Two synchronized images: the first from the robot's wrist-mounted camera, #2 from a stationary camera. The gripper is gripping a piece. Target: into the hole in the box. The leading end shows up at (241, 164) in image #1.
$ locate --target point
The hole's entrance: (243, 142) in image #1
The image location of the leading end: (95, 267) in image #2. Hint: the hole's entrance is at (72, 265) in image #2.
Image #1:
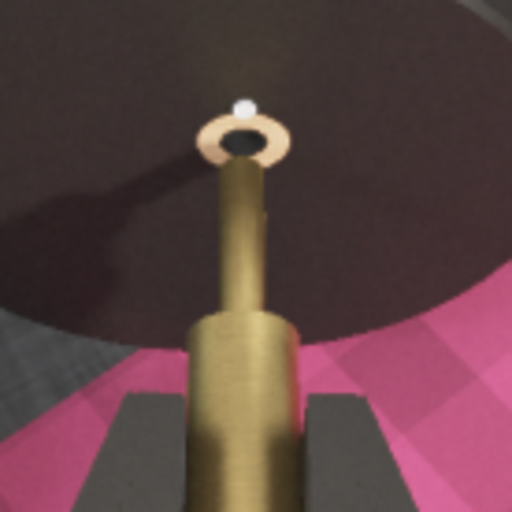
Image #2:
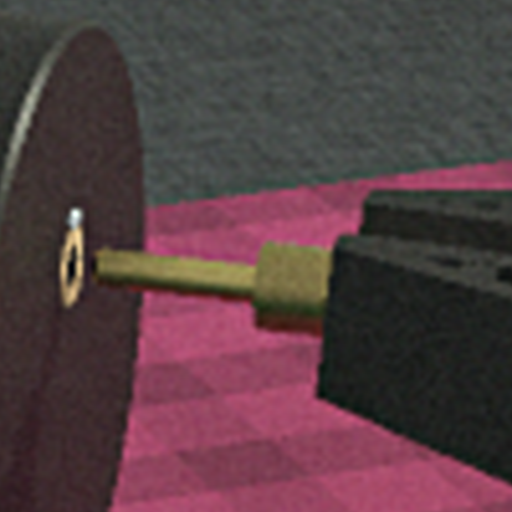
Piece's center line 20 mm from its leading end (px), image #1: (242, 359)
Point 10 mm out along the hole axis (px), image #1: (244, 232)
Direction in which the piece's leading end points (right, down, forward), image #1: [-0.01, -0.82, 0.57]
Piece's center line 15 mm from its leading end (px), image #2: (234, 282)
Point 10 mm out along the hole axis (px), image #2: (164, 275)
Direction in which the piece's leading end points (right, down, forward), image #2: [-0.96, -0.07, 0.28]
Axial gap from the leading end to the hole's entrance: 3 mm
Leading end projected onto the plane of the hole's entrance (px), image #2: (71, 264)
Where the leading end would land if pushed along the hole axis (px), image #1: (241, 141)
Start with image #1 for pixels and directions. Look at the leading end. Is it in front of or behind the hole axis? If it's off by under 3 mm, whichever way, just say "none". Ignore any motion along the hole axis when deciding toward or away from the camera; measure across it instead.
none
